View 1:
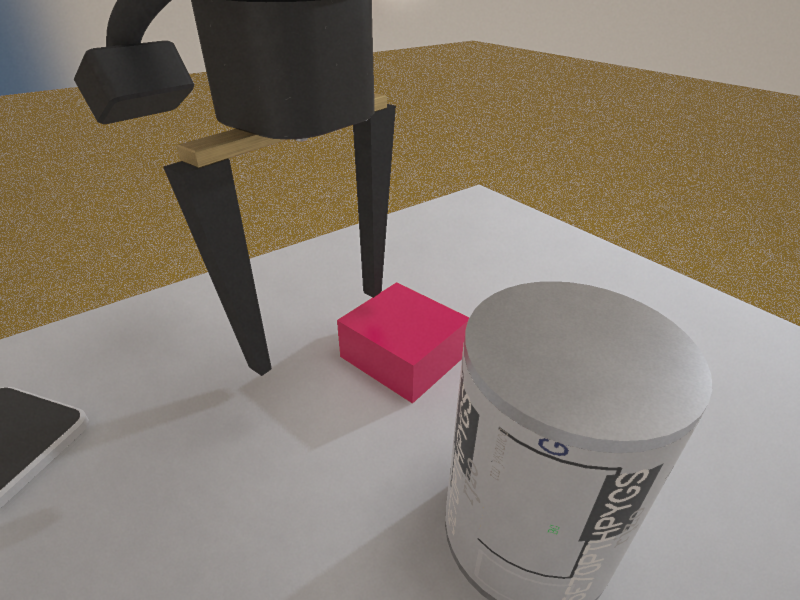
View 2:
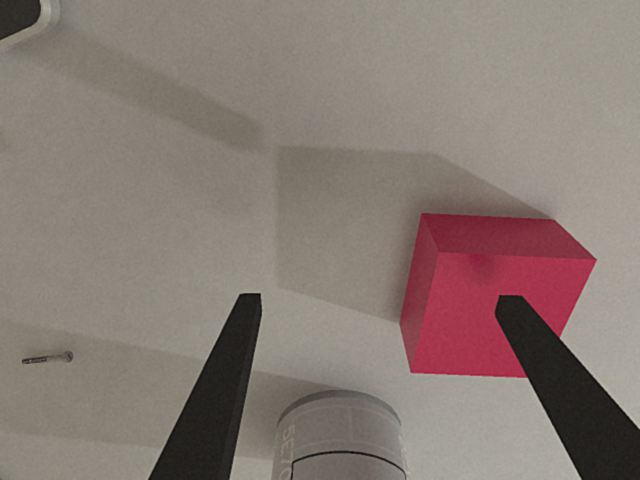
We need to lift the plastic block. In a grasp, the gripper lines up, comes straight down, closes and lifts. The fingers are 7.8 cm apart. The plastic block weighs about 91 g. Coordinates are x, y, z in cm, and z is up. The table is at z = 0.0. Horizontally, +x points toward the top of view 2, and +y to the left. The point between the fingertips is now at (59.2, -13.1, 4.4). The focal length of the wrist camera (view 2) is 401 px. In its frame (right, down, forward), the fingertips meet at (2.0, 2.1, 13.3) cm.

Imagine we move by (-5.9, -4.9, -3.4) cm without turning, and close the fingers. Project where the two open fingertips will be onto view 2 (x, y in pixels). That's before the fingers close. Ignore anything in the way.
(383, 353) and (546, 354)

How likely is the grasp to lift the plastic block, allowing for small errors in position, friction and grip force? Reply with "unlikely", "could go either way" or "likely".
unlikely
